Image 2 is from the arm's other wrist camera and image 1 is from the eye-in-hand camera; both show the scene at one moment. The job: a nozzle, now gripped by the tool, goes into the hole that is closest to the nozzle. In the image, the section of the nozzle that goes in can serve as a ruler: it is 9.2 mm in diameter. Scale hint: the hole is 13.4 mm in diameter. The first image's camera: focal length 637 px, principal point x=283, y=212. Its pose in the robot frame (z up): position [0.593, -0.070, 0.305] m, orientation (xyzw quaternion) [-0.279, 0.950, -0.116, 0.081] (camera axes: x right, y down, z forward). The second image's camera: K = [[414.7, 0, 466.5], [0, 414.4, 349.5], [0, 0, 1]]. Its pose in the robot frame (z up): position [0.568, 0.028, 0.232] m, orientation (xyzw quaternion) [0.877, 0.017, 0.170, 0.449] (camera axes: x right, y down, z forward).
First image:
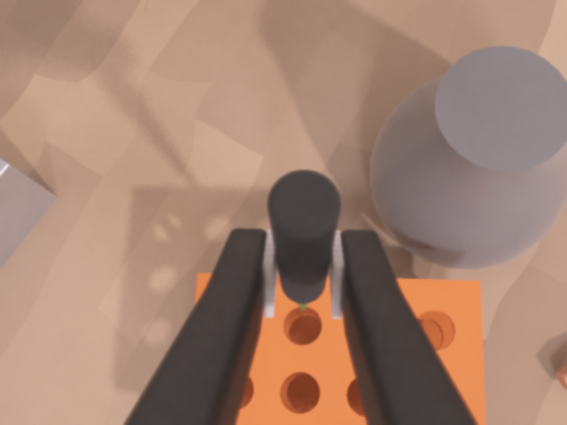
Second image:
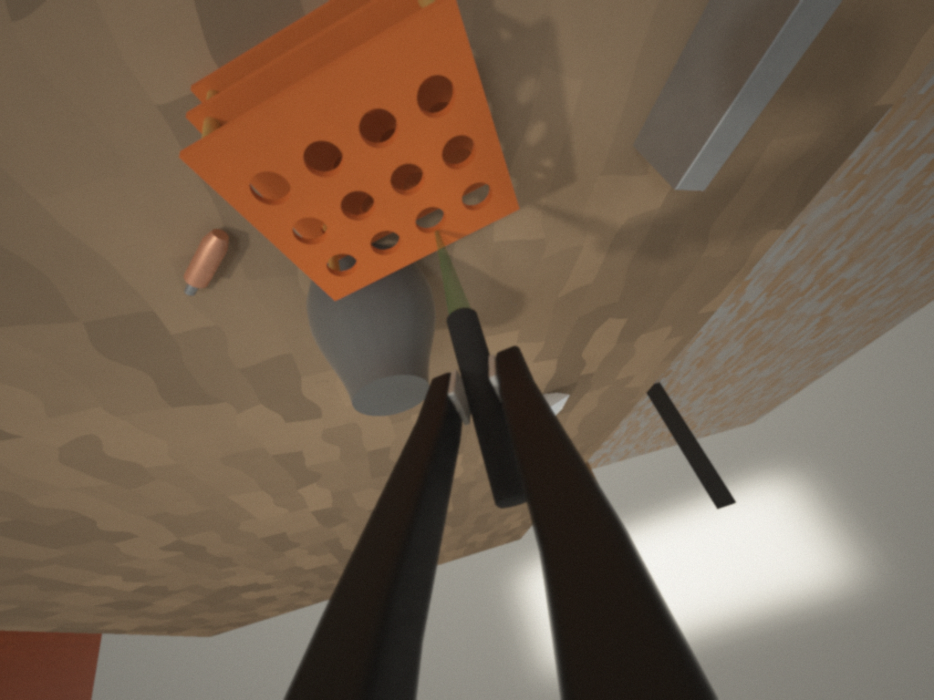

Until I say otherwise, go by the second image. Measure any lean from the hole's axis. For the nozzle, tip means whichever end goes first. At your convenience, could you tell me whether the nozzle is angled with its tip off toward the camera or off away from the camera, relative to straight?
Toward
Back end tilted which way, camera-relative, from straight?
Away from the camera.
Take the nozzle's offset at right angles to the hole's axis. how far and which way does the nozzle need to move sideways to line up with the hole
1 mm left
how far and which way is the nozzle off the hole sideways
1 mm right
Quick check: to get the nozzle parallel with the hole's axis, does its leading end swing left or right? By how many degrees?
3° left
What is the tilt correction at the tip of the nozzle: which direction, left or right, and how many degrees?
Left, 3°
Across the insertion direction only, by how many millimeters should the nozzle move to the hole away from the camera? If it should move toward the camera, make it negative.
-6 mm
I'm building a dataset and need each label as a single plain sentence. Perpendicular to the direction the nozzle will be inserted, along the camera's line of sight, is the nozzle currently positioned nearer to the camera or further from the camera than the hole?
It is positioned further from the camera.
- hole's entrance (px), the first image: x=302, y=325
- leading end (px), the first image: x=302, y=307
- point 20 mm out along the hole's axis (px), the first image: x=298, y=319
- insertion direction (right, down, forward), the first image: [0.09, 0.26, 0.96]
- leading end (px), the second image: x=436, y=231
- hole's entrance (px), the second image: x=430, y=220
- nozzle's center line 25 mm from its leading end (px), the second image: x=449, y=274
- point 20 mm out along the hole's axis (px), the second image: x=442, y=251
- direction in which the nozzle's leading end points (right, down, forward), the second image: [-0.24, -0.83, 0.51]
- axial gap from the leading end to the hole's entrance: 1 mm
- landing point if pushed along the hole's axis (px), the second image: x=435, y=229
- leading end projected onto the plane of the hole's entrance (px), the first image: x=303, y=308
